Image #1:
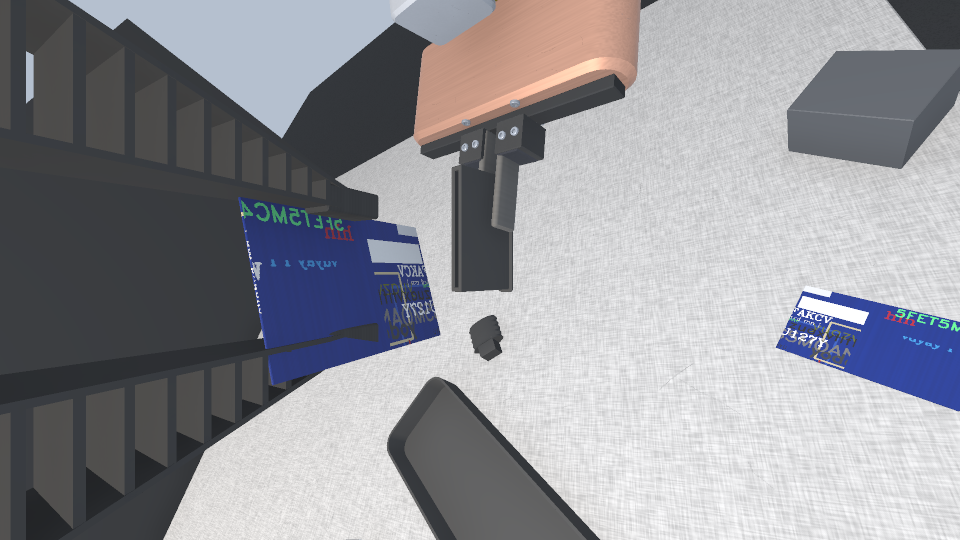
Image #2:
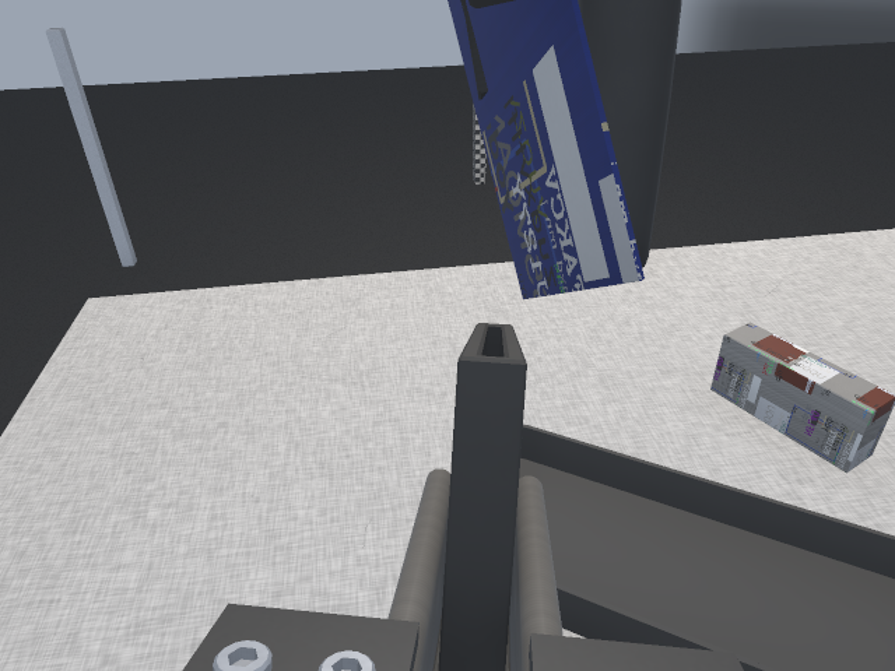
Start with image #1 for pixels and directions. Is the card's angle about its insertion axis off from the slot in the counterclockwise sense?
Yes.
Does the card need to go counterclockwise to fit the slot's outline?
No
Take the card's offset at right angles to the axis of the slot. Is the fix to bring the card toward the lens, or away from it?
Toward the lens, 11.6 mm.
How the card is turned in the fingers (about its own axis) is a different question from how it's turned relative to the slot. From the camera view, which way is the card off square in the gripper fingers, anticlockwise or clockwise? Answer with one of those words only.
anticlockwise
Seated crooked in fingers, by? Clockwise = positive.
-16°
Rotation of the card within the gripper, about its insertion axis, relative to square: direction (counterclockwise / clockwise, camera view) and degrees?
counterclockwise, 16°
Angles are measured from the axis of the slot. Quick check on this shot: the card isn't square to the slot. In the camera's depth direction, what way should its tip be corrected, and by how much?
Toward the camera, 18°
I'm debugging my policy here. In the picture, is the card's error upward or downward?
Downward
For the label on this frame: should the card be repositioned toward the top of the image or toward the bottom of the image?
Top
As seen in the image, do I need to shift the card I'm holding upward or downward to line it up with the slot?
upward
